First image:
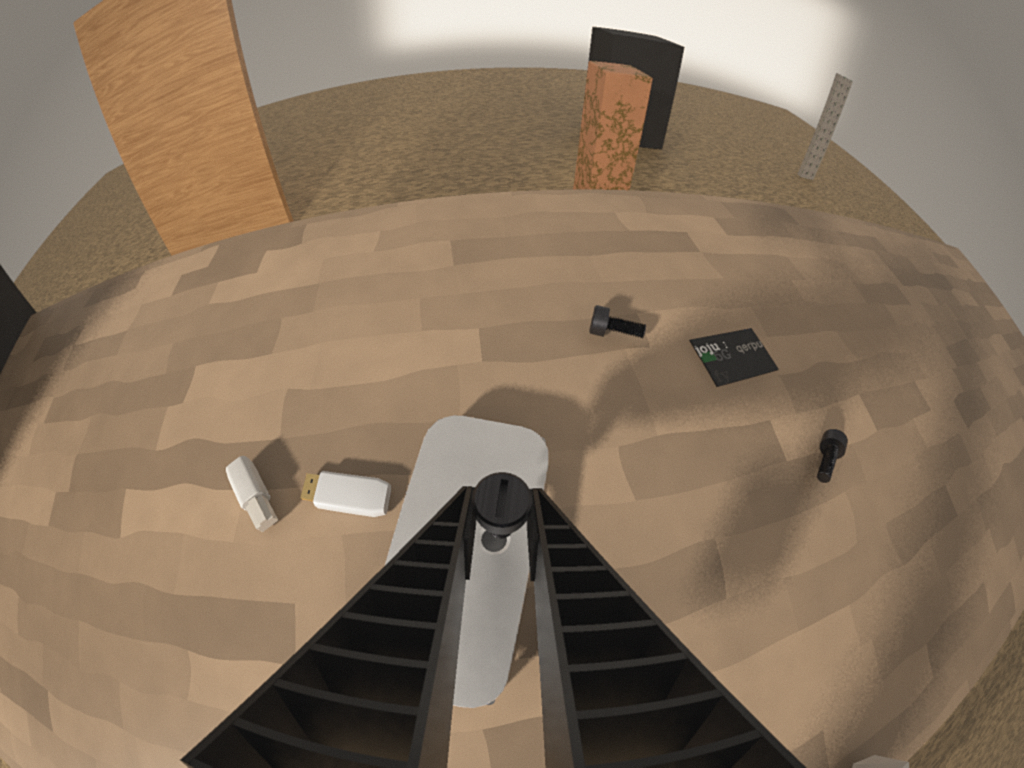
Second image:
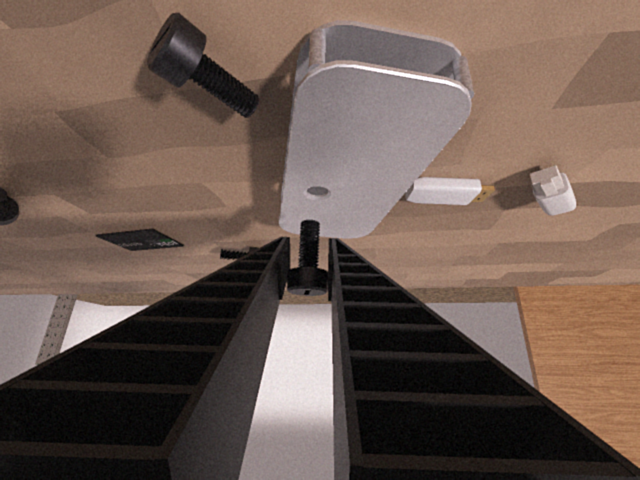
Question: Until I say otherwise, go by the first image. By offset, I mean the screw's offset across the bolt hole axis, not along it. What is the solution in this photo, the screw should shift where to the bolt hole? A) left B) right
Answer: A

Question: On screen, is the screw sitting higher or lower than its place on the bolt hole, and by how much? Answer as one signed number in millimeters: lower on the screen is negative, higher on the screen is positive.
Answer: +1.4 mm
